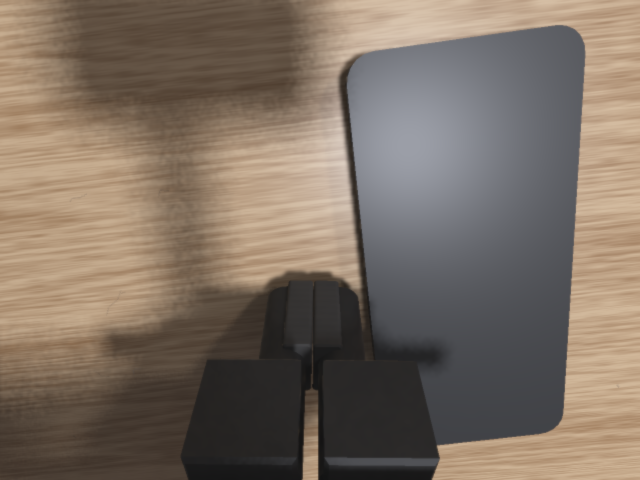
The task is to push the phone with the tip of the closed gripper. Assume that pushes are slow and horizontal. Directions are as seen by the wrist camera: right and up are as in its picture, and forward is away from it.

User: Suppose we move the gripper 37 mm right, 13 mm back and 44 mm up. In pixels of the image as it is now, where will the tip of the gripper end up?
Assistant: [433, 166]

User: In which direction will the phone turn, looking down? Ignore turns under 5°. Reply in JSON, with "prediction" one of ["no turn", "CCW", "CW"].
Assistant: {"prediction": "CW"}
